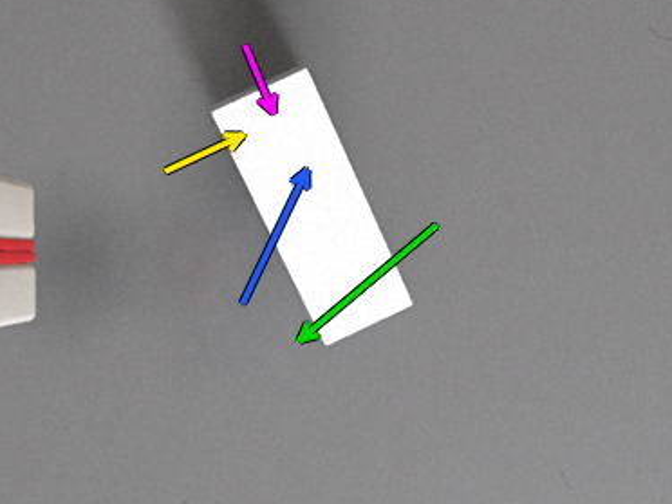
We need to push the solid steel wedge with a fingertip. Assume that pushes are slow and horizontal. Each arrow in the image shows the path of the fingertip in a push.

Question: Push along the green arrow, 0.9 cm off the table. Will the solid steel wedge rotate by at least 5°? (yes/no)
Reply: yes
